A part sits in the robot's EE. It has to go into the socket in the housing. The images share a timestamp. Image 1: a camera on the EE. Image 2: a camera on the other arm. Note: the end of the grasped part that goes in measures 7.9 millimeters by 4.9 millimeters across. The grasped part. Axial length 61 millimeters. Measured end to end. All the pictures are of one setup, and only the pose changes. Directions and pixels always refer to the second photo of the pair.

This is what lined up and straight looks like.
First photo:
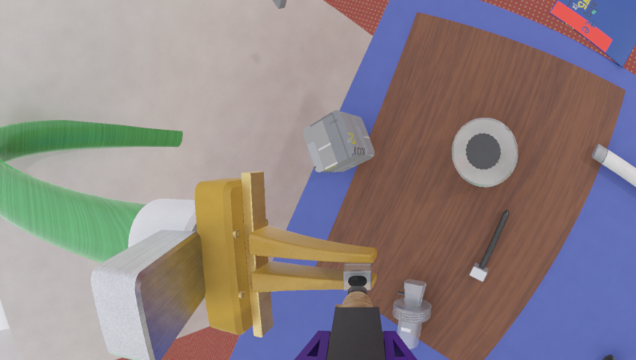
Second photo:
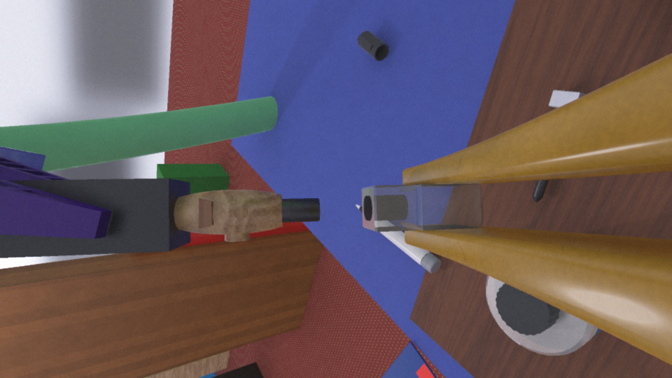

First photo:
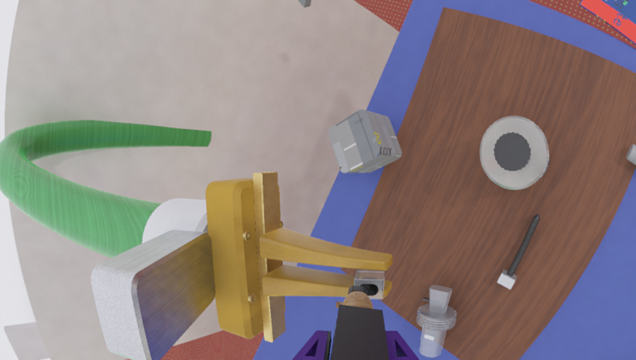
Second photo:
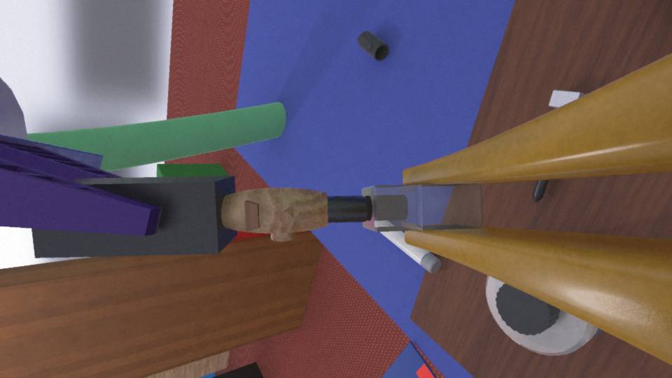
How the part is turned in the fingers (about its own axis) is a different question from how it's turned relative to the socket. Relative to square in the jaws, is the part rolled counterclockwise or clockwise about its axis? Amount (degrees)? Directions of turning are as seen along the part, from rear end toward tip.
9 deg clockwise

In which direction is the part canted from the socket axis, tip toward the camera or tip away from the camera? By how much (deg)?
6 deg toward

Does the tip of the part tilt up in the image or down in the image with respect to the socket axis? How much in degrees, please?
0 deg
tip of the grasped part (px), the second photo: [364, 208]
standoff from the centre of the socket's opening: 1.6 mm
